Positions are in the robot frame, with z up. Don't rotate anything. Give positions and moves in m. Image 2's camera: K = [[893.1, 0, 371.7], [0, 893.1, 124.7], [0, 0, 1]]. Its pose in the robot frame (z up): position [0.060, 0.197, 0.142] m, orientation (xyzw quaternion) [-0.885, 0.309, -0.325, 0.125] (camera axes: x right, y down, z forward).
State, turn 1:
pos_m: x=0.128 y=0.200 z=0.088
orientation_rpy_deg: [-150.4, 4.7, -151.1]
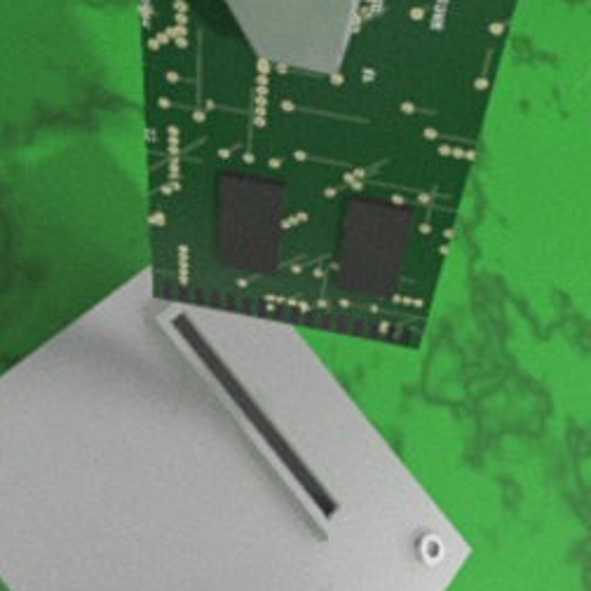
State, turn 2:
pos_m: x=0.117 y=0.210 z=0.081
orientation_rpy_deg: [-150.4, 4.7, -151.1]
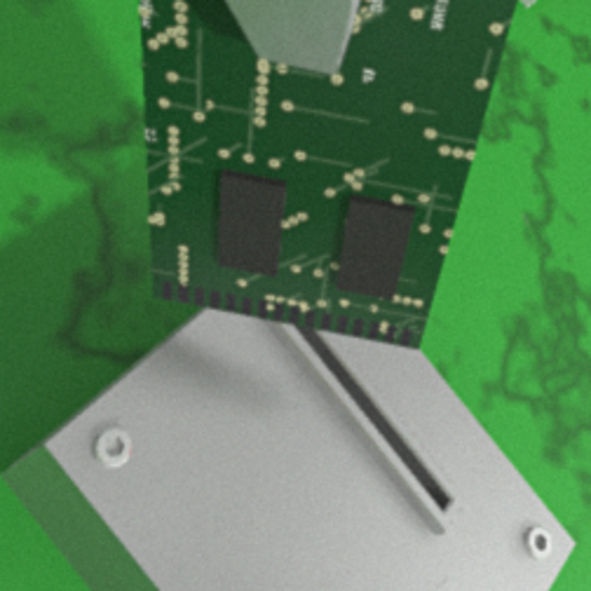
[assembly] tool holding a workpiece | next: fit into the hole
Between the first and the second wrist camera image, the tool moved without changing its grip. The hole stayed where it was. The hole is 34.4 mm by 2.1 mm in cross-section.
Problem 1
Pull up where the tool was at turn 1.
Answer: x=0.128 y=0.200 z=0.088
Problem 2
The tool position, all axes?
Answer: x=0.117 y=0.210 z=0.081
